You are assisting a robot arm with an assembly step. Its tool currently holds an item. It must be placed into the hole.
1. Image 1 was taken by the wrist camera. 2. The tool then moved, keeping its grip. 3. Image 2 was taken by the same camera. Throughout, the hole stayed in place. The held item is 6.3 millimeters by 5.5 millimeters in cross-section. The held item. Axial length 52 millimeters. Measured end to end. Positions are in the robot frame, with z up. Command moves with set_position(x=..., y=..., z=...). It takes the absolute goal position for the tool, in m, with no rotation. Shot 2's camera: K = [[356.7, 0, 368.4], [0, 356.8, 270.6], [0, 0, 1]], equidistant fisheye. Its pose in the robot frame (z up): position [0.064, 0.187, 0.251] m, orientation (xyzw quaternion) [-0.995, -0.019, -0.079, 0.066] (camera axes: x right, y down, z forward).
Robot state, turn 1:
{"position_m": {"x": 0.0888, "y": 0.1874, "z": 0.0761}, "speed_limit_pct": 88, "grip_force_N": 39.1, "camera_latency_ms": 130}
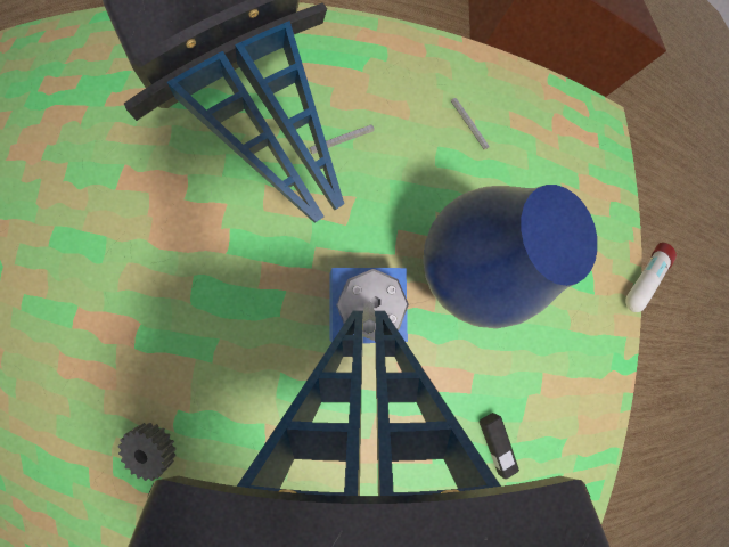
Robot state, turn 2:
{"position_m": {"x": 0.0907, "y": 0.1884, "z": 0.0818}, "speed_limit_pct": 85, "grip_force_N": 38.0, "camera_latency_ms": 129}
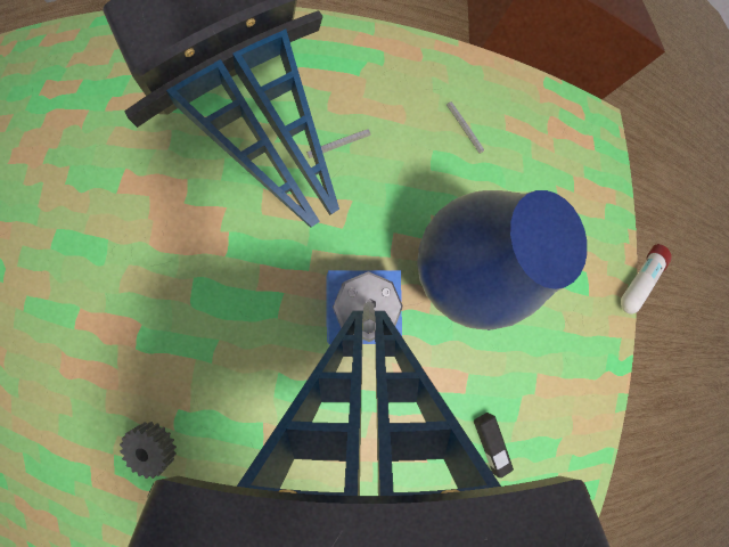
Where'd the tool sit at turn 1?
{"x": 0.0888, "y": 0.1874, "z": 0.0761}
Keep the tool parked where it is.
set_position(x=0.0907, y=0.1884, z=0.0818)
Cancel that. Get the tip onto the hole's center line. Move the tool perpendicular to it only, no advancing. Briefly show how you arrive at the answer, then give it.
Now at {"x": 0.0907, "y": 0.1884, "z": 0.0818}
Move by {"x": 0.0025, "y": 0.0017, "z": 0.0000}
x: 0.0907 + 0.0025 = 0.0932
y: 0.1884 + 0.0017 = 0.1901
z: 0.0818 + 0.0000 = 0.0818
So: set_position(x=0.0932, y=0.1901, z=0.0818)
